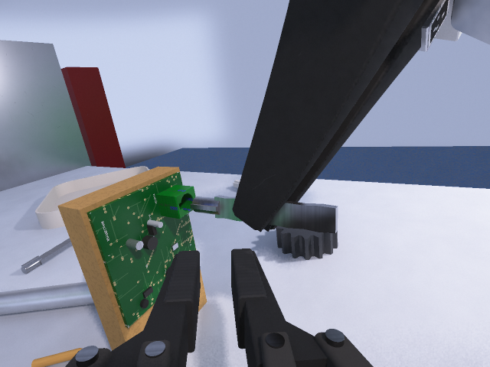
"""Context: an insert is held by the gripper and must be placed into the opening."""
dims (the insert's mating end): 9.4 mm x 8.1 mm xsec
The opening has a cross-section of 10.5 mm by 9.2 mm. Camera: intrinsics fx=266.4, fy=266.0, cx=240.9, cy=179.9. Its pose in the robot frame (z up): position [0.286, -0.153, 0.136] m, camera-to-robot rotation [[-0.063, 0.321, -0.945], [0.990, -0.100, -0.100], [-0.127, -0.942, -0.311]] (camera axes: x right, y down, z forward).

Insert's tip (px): [196, 204]
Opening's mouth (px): [187, 202]
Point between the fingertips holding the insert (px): [251, 222]
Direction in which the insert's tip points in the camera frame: [-0.86, -0.04, 0.51]
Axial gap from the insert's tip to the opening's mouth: 7.8 mm
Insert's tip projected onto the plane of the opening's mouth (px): [185, 202]
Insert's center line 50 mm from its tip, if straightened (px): [290, 215]

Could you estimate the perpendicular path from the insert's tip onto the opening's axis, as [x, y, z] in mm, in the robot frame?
[-1.4, 0.7, -0.4]

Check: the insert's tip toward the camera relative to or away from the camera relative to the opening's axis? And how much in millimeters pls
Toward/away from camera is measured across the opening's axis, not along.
Toward, 1.5 mm

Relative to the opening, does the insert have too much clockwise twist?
Yes.

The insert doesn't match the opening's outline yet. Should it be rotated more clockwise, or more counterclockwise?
It should be rotated more counterclockwise.

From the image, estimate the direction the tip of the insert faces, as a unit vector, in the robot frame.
[-0.44, -0.90, -0.01]
